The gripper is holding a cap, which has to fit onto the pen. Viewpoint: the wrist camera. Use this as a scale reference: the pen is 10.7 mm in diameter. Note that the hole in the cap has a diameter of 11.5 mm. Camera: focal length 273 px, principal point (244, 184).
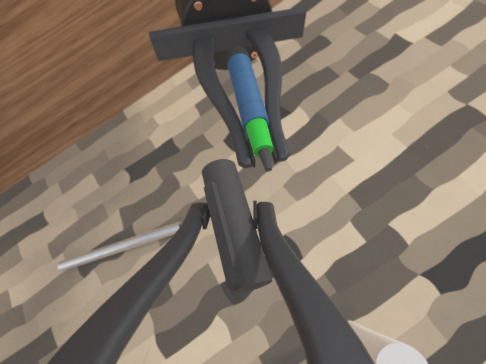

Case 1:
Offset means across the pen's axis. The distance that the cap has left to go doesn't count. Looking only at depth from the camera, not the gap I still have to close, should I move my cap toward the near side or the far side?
Toward the far side.
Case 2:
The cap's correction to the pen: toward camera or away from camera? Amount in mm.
Away from camera, 11.4 mm.
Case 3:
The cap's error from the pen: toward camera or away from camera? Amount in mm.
Toward camera, 11.4 mm.
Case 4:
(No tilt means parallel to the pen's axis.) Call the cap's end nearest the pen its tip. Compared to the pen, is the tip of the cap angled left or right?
Left.
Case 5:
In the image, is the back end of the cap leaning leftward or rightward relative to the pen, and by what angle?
Rightward, 4.6°
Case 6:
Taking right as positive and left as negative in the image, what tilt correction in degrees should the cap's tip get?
4.6°
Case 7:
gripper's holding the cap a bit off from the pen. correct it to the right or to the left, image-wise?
to the right
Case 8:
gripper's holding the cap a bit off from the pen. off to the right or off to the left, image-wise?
to the left
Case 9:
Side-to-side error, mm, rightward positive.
-21.5 mm
